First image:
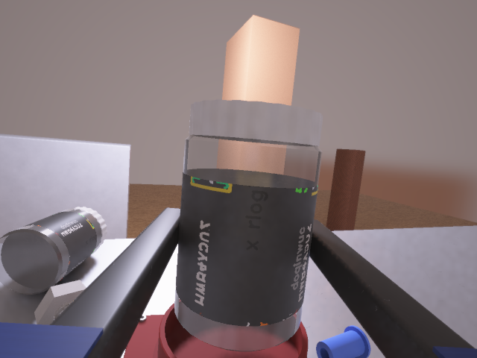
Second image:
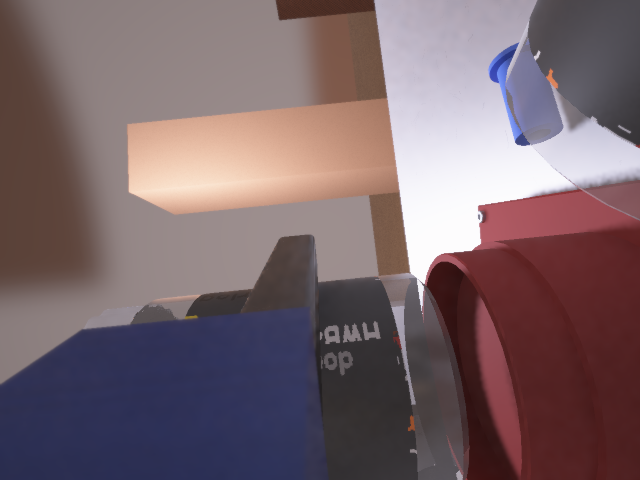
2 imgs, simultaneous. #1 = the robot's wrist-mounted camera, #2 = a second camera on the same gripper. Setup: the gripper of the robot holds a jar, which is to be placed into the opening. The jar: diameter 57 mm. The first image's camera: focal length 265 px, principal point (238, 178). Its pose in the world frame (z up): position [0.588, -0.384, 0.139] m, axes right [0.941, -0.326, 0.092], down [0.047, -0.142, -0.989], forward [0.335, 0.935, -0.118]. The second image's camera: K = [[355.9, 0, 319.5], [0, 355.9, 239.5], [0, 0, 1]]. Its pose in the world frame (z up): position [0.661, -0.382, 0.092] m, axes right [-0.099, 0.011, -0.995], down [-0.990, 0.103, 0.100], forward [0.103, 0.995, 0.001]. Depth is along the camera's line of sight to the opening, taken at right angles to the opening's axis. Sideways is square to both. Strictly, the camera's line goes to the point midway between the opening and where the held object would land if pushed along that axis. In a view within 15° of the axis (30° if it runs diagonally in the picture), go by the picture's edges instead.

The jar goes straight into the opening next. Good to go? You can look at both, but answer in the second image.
Yes. It's lined up and straight, so slide it straight in.
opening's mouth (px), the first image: (234, 323)
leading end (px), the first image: (237, 307)
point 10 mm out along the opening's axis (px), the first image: (236, 303)
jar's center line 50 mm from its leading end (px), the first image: (247, 201)
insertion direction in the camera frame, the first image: [-0.09, 0.99, 0.12]
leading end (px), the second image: (428, 373)
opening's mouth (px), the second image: (457, 371)
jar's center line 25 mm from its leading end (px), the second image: (339, 382)
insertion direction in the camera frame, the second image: [1.00, -0.10, 0.00]
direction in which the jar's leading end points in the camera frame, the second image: [0.99, -0.10, 0.00]
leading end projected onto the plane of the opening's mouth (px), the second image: (458, 370)
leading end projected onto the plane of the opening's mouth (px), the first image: (235, 324)
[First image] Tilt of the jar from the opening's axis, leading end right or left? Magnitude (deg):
0°
